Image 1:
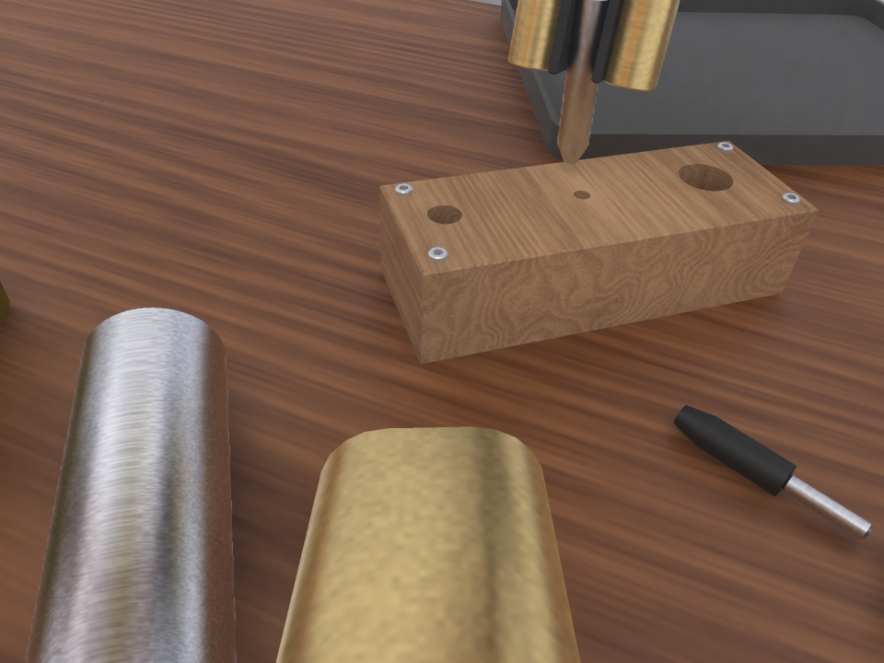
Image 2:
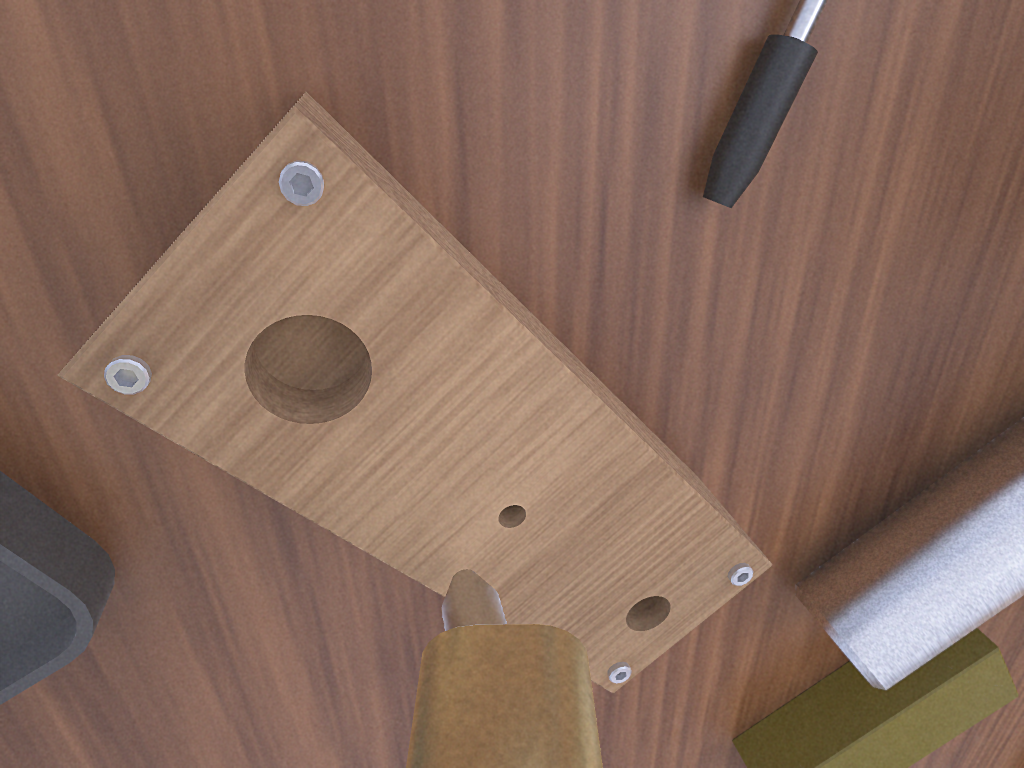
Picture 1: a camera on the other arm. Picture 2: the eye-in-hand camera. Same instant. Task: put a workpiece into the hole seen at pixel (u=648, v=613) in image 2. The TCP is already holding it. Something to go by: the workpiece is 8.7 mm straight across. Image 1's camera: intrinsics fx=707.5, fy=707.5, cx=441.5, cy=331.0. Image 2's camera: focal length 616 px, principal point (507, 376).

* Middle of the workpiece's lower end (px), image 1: (570, 160)
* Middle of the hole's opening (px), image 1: (444, 214)
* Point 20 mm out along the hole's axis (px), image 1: (447, 143)
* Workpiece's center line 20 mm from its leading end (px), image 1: (580, 91)
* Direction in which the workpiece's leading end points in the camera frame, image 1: [-0.02, 0.75, 0.66]
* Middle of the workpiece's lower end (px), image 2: (464, 578)
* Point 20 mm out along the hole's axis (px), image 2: (702, 710)
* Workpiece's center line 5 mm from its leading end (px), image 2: (470, 603)
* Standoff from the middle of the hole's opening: 0.5 cm
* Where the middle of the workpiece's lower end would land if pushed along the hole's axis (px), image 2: (459, 558)
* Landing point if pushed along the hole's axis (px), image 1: (567, 174)

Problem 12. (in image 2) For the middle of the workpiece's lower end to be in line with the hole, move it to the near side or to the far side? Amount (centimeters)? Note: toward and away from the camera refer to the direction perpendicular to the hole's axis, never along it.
3.3 cm to the far side

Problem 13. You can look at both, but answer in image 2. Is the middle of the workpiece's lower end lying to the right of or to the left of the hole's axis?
Left

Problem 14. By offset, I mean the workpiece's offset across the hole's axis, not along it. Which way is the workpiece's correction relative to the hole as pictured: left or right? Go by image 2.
Right
